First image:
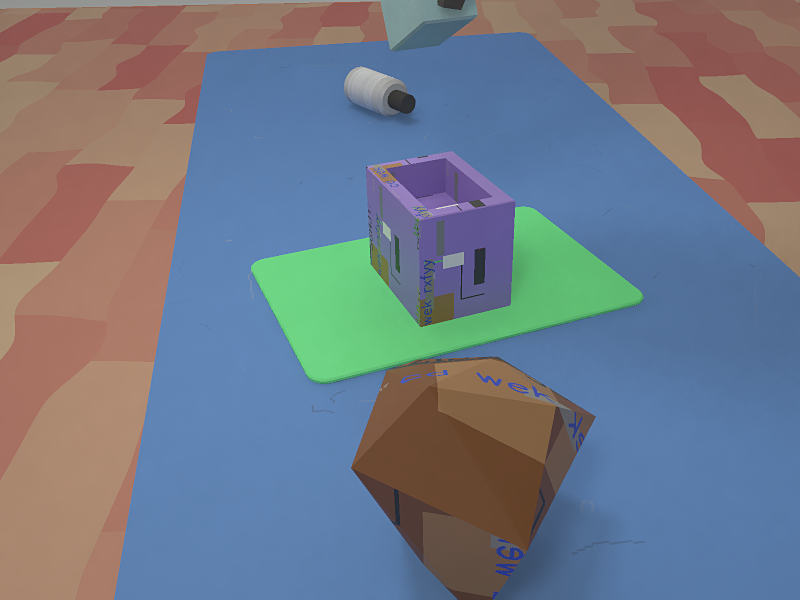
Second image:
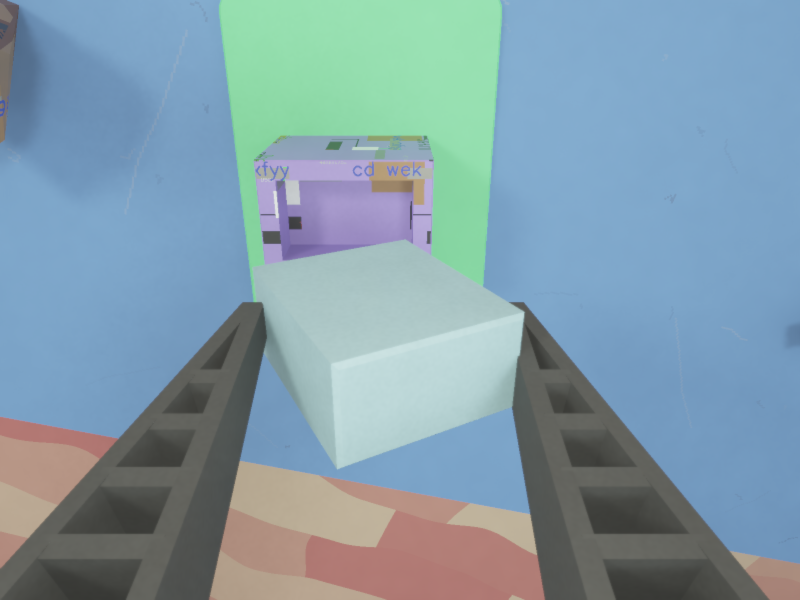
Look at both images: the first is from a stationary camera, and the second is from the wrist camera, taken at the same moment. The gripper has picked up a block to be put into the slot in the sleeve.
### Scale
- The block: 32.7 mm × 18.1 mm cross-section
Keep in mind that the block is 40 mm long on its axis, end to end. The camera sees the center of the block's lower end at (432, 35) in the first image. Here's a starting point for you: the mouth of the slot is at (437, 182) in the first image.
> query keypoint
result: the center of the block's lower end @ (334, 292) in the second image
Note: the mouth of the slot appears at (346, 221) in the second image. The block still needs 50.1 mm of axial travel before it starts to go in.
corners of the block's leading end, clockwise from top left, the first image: (393, 51), (425, 24), (475, 18), (438, 45)
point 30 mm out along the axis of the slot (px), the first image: (436, 98)
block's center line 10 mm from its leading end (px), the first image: (426, 4)
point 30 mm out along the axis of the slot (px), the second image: (335, 259)
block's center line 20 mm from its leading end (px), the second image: (376, 333)
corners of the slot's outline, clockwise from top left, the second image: (275, 180), (413, 180), (412, 260), (282, 260)
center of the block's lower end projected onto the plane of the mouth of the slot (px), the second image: (351, 219)
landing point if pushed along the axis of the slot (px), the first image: (433, 180)
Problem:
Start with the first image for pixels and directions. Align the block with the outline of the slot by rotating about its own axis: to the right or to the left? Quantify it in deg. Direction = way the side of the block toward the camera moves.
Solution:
0 degrees
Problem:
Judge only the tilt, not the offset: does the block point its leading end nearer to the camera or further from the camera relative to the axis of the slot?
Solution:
nearer
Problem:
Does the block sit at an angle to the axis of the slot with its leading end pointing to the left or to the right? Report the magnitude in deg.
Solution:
11 degrees right
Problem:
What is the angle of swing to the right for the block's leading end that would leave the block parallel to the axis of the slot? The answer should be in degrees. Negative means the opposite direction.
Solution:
-11
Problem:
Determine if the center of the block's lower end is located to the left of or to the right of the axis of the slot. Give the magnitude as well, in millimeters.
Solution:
1.2 mm left
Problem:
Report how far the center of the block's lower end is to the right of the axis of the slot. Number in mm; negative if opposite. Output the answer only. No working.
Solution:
-1.2
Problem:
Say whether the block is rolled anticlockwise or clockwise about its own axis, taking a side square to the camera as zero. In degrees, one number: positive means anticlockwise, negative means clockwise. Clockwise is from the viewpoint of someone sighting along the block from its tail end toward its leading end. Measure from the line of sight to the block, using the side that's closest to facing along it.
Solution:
23
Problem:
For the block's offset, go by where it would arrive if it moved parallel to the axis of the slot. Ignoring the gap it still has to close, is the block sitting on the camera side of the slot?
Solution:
No
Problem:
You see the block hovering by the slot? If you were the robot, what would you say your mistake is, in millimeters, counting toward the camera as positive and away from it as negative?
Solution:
-1.3 mm
